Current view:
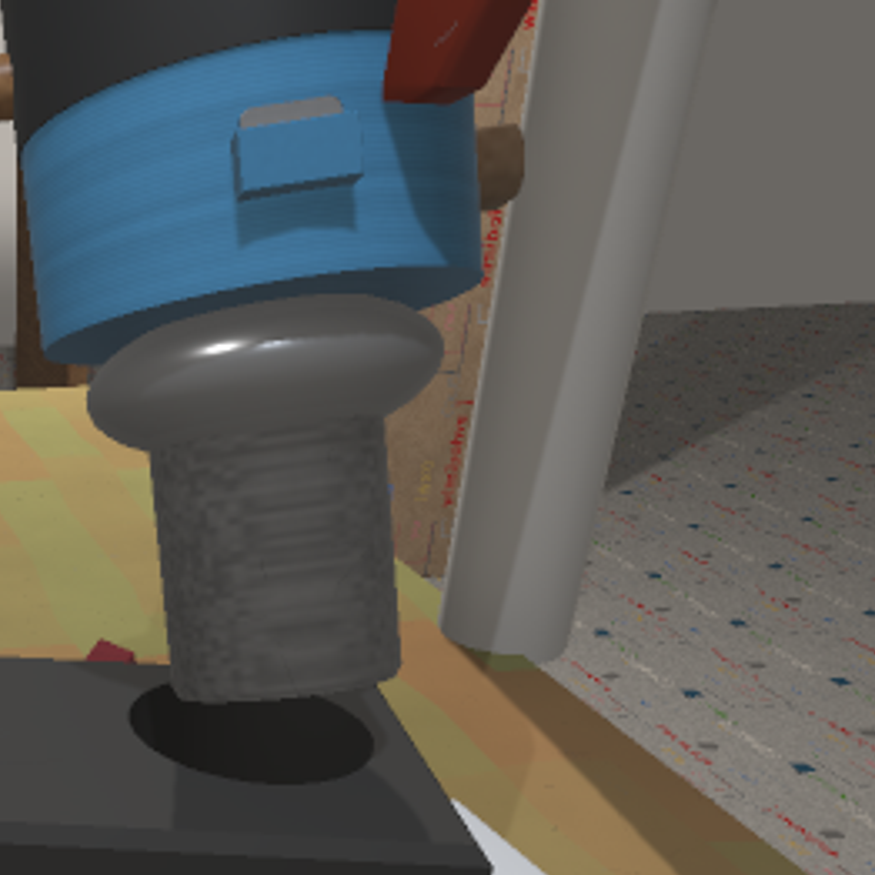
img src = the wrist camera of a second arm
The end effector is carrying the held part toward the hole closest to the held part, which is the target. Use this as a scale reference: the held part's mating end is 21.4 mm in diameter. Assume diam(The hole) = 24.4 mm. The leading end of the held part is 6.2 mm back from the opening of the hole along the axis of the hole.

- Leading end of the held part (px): (285, 685)
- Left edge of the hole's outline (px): (130, 708)
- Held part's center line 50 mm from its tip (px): (238, 133)
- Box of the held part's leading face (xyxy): [178, 669, 395, 702]
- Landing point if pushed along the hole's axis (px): (274, 742)
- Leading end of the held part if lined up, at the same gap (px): (259, 670)
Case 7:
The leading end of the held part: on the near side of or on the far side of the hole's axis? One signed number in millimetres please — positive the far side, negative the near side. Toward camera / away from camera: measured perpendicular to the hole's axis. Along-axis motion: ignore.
-2.7
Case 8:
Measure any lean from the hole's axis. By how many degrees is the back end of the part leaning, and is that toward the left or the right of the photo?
15°, toward the left.
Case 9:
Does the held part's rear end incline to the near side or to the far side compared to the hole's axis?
Far side
